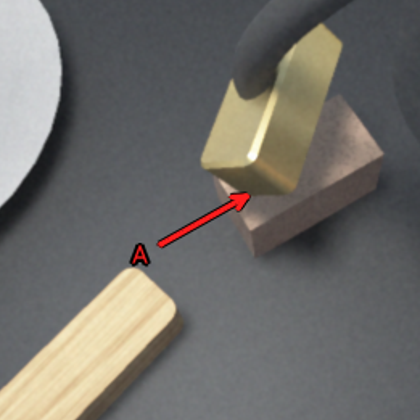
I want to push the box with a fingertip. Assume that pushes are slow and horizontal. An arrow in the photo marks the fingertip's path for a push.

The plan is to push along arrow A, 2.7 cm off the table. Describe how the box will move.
It slides along with almost no turn.
